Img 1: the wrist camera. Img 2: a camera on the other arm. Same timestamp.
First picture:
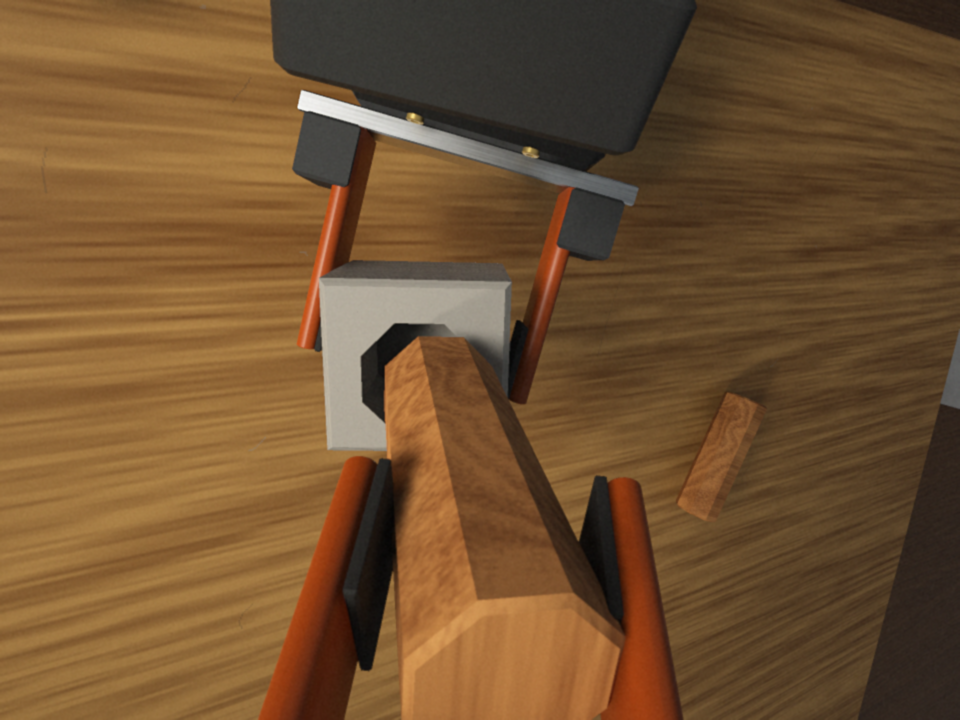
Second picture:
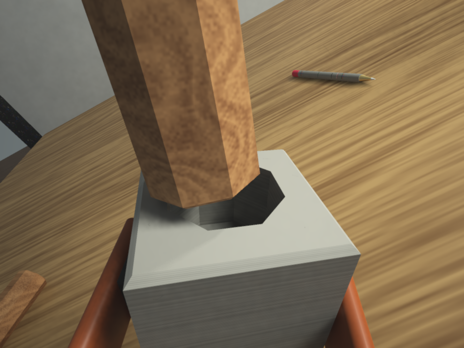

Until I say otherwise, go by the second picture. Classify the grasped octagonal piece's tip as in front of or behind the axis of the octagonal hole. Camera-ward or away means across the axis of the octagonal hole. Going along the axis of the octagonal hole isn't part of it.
In front
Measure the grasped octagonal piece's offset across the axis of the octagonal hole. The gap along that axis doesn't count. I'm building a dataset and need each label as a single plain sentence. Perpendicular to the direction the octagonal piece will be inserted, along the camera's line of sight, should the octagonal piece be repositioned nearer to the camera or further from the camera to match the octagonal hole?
It should be repositioned further from the camera.
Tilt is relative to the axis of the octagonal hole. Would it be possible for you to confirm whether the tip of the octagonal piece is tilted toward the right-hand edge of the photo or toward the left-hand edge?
It is tilted toward the right-hand edge.
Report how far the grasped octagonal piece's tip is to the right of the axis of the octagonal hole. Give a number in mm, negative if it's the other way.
-5.1
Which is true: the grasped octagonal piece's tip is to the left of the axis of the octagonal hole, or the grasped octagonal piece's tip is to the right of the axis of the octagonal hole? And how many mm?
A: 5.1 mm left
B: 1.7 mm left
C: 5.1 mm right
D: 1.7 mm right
A
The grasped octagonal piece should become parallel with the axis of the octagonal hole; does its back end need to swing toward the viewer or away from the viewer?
Toward
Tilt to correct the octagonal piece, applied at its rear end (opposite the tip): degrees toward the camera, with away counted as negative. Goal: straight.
6°
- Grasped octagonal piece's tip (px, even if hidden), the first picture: (438, 384)
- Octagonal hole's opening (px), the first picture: (419, 380)
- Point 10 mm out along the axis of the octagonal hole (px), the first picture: (416, 392)
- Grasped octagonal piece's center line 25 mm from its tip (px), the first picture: (450, 431)
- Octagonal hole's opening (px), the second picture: (224, 188)
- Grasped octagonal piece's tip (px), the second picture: (205, 178)
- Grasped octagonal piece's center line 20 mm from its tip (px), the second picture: (188, 106)
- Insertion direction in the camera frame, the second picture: [-0.02, 0.84, 0.54]
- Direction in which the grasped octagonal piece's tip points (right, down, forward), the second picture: [0.16, 0.88, 0.46]
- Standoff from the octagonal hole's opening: 4.0 mm
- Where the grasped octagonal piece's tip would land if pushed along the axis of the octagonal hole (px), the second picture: (206, 190)
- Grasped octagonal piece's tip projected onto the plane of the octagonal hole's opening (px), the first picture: (438, 379)
